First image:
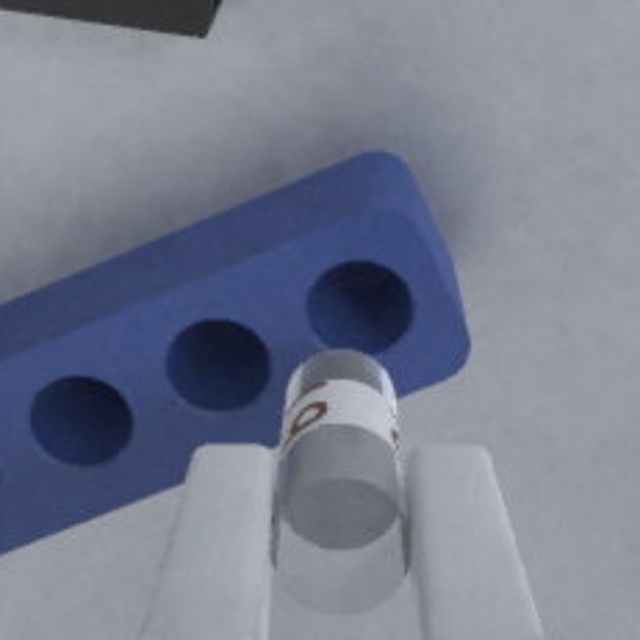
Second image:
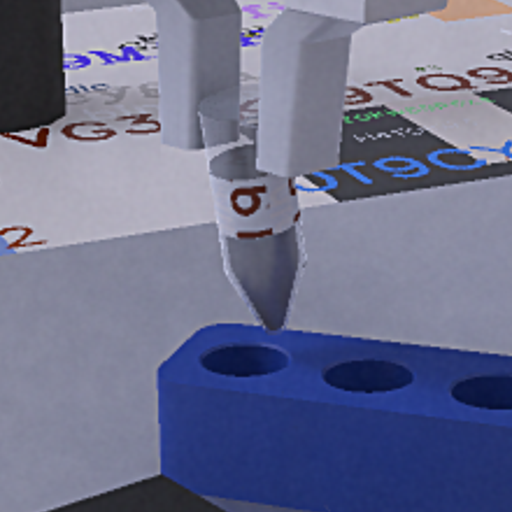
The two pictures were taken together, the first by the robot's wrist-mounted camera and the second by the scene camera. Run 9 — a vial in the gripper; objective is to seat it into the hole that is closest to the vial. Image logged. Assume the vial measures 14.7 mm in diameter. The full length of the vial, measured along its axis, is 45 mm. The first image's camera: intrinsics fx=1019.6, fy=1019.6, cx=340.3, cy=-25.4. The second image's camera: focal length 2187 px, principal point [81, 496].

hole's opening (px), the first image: [359, 311]
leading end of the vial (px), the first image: [340, 360]
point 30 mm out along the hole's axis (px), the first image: [363, 445]
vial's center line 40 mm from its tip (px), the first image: [340, 518]
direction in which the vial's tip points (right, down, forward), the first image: [0.00, -0.04, 1.00]
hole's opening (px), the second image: [245, 358]
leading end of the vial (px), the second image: [275, 329]
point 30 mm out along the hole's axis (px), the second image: [242, 202]
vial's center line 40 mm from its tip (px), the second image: [244, 129]
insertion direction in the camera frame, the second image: [0.05, 0.90, 0.44]
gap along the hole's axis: 4.9 mm
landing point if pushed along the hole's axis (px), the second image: [275, 354]
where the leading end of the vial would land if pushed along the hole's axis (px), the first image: [340, 341]
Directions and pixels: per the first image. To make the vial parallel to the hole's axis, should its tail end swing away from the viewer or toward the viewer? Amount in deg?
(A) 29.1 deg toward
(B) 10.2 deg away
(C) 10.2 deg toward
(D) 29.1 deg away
B
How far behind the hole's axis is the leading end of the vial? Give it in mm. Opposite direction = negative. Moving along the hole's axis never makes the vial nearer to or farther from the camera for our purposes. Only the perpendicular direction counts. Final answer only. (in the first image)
5.0
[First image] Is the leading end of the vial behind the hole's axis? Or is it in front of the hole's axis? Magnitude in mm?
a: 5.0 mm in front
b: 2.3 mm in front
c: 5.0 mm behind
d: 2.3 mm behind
c
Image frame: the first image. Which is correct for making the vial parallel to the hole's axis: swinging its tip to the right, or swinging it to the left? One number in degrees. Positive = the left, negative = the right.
-0.2
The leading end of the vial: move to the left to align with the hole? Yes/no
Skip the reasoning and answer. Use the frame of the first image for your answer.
no
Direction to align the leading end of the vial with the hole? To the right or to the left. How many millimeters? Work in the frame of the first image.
right, 2.9 mm
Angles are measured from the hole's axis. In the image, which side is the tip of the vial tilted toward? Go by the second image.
Right
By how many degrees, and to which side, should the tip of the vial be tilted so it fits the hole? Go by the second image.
7.2° to the left
